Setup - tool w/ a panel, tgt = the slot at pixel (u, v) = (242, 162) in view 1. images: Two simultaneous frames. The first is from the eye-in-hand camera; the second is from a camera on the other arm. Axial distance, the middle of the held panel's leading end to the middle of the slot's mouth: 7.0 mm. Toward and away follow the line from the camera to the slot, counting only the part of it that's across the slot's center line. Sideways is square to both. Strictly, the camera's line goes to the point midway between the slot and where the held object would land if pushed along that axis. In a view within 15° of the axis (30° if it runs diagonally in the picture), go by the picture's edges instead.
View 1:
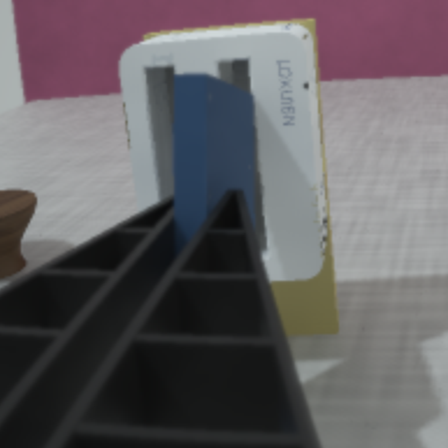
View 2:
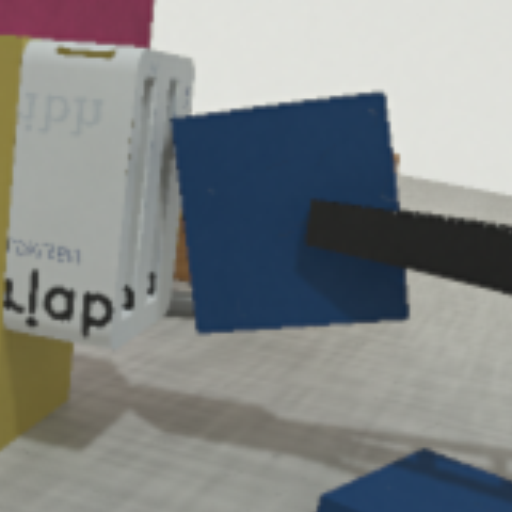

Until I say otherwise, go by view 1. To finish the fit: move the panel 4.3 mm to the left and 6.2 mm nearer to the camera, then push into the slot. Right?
Not yet. Tilt the panel's rear end 9 deg to the right and 12 deg further from the camera, pivoting on its leading end. Turn it 3 deg anticlockwise, as seen from its rear end. Then make that move, and push it straight in.

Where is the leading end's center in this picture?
(242, 197)

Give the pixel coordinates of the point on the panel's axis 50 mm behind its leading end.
(192, 208)

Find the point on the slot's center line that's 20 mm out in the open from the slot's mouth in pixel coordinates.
(230, 183)

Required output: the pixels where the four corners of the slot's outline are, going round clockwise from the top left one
(217, 62), (248, 60), (268, 257), (239, 258)

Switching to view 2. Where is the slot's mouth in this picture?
(163, 191)

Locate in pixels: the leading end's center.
(187, 225)

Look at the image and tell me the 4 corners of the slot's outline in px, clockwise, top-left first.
(170, 81), (179, 82), (156, 296), (147, 301)

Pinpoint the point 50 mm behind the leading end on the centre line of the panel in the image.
(389, 206)

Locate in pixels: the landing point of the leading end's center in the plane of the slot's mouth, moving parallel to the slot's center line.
(160, 221)

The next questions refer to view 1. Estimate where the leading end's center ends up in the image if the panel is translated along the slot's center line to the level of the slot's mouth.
(246, 189)
